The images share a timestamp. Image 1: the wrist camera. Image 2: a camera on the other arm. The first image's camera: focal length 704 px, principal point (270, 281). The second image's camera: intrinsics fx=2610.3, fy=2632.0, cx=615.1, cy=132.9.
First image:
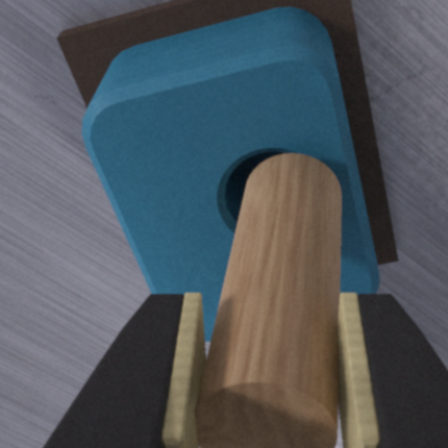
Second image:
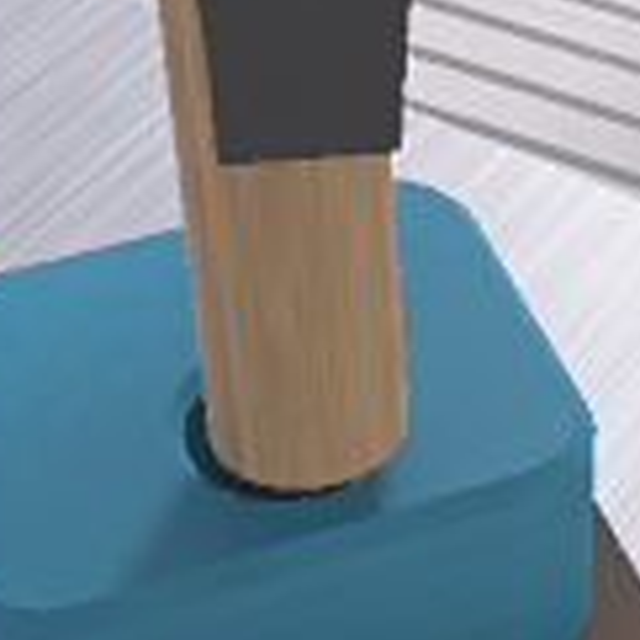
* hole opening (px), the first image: (273, 199)
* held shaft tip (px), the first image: (293, 196)
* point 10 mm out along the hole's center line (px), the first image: (273, 226)
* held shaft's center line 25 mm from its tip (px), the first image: (283, 275)
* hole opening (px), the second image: (284, 416)
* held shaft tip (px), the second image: (309, 422)
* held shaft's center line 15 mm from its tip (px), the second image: (297, 294)
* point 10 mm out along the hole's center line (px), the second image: (279, 338)
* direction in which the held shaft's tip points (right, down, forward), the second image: [0.01, 0.83, 0.55]
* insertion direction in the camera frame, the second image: [-0.03, 0.78, 0.62]
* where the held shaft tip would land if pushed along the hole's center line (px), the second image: (310, 442)
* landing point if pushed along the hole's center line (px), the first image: (292, 190)
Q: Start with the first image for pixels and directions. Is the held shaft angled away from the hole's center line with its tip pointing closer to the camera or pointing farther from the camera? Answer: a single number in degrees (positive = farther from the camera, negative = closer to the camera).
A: -1.4
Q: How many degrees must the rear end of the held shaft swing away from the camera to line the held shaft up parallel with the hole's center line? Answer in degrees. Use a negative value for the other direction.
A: -1.4
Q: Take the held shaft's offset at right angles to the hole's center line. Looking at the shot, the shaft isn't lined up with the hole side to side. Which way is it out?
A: Right
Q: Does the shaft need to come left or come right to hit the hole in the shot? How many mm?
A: Left, 3.8 mm
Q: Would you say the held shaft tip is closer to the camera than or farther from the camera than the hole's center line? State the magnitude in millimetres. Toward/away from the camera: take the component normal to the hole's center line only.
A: 2.0 mm closer
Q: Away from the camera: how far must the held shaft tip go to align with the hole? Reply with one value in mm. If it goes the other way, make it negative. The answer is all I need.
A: +2.0
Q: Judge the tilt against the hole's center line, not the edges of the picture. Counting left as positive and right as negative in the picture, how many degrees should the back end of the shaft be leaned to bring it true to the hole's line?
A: -5.1°
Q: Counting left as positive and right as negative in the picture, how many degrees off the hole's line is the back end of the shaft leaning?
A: 5.1°
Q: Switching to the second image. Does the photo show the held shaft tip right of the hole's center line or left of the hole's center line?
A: right
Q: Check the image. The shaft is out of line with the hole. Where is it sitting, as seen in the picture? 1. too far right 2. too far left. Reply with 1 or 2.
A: 1
